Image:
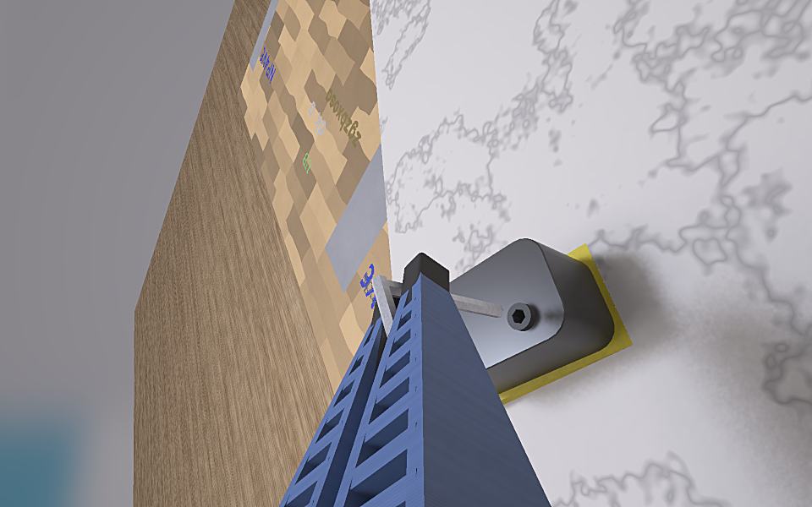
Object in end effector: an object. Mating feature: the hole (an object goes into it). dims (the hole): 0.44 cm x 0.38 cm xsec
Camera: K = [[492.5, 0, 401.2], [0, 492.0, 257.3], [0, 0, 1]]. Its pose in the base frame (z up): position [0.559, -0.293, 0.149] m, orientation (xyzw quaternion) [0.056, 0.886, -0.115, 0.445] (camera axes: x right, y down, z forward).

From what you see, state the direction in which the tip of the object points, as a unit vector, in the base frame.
[-0.01, 0.06, -1.00]
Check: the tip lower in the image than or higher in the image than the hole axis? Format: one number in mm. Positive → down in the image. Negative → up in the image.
0.1
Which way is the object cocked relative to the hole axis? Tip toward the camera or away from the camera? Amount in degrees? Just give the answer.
7° toward
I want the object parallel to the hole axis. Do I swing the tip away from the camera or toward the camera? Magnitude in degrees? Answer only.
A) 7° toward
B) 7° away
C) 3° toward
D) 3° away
B
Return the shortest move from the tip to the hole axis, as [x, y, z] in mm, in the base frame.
[0.0, -0.1, 0.0]
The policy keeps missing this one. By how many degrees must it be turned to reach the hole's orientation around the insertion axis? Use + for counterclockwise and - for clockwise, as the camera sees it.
-10°
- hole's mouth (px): [518, 316]
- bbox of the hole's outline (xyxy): [512, 309, 524, 323]
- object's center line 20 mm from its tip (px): [445, 300]
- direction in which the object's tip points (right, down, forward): [0.80, 0.21, 0.56]
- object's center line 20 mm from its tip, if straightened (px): [452, 299]
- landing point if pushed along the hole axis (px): [518, 316]
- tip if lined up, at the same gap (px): [499, 311]
